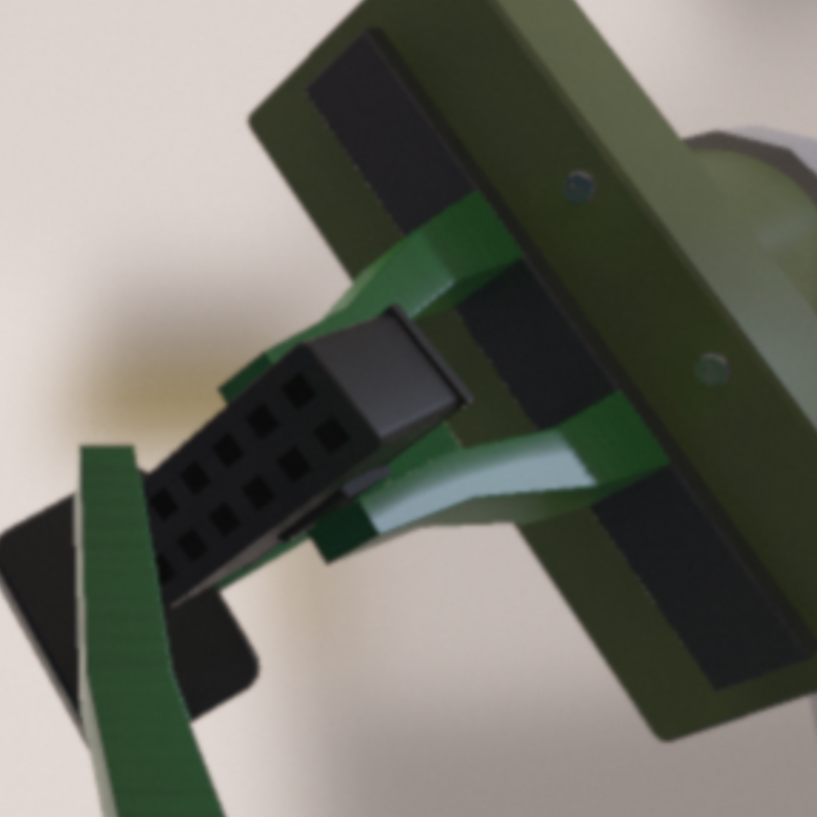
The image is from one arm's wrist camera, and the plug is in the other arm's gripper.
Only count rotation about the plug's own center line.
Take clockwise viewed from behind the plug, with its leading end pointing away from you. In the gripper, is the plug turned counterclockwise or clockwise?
Clockwise

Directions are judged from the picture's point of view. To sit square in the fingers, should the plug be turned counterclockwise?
No
